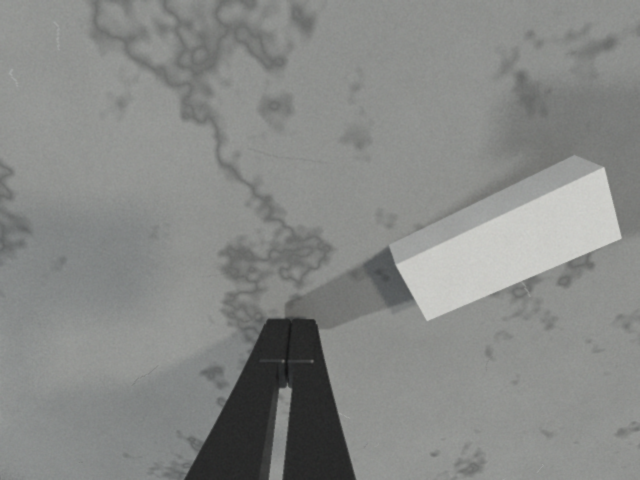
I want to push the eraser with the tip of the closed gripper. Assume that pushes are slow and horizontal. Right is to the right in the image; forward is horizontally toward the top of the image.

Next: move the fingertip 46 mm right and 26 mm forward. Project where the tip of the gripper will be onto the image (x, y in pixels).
(430, 268)

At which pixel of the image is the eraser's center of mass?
(497, 241)

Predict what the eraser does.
It slides along with almost no turn.

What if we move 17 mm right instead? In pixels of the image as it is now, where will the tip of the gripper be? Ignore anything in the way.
(338, 331)

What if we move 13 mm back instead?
(292, 358)
